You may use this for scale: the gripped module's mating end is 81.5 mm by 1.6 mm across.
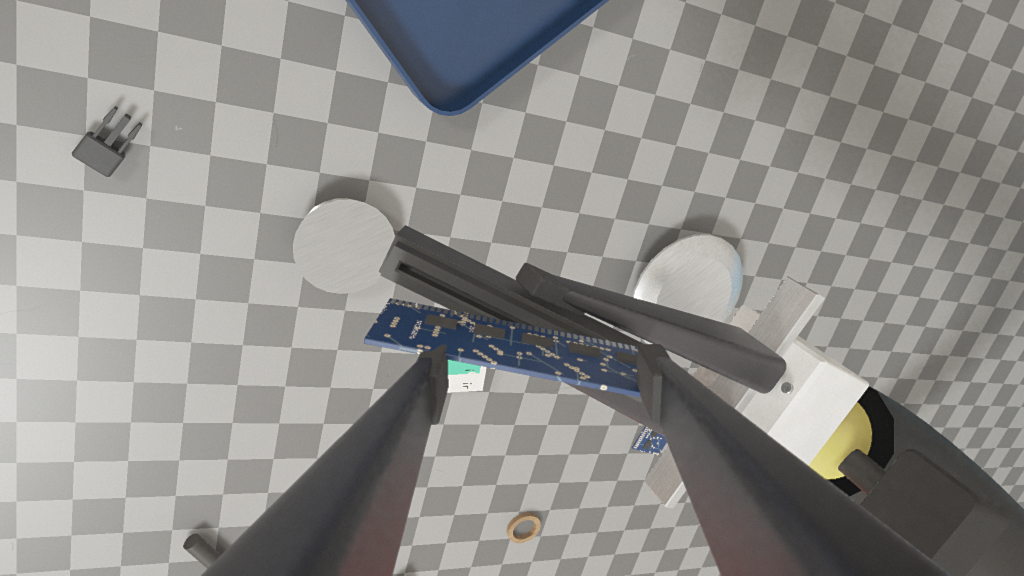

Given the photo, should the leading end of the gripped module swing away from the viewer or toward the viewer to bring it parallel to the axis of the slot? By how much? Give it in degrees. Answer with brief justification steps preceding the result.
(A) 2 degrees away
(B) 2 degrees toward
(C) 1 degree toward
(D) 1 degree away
Leading end at (520, 325)
30 mm back along its center line: (518, 366)
If it were straight, that would be at (519, 361)
The difference has a component of 4.6 px away from the viewer
At about 3.54 px/mm, that's 4.6 / 3.54 = 1.3 mm
Its tail end leans asin(1.3 / 30) = 2° that way, so its leading end points toward the viewer
Answer: A

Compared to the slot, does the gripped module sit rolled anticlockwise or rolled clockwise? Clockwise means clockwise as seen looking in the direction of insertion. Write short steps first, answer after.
Across its leading end, its midline runs from (395, 301) to (644, 350)
Matched to the slot, that would run from (405, 269) to (631, 379)
So it's rolled about 16° anticlockwise
Answer: Anticlockwise

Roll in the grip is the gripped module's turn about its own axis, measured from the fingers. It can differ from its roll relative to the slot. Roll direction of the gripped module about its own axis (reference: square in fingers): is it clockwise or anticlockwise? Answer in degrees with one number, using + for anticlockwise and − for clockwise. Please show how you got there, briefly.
Across its leading end, its midline runs from (395, 301) to (644, 350)
Square in the fingers, that would run from (394, 325) to (648, 326)
So it's rolled about 12° clockwise
Answer: -12
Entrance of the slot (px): (520, 326)
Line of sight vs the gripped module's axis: 21 degrees
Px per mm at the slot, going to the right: 3.3
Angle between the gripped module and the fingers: 5 degrees
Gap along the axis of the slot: 0.3 mm
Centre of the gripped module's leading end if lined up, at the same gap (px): (520, 326)
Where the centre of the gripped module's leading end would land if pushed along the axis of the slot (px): (520, 325)
